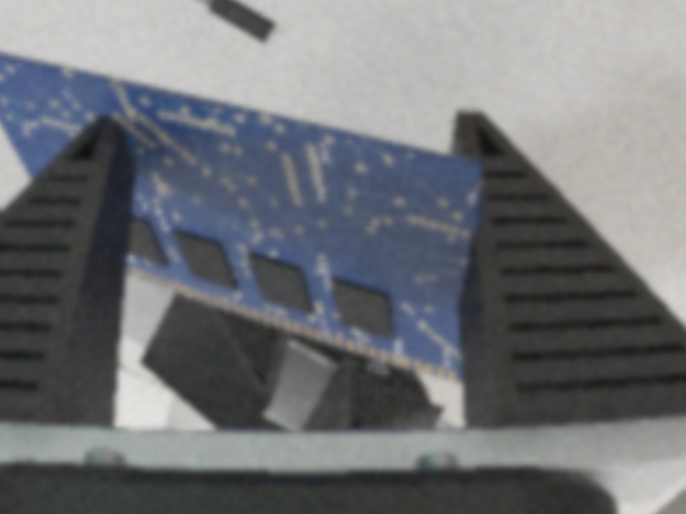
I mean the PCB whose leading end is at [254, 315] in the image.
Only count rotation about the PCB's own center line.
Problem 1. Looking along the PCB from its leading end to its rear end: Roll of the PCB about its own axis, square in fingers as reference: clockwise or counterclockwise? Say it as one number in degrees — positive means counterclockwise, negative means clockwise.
24

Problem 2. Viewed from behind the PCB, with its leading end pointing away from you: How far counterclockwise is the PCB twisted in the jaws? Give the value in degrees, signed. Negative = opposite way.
-24

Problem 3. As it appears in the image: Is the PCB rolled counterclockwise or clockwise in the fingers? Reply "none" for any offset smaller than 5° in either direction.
clockwise
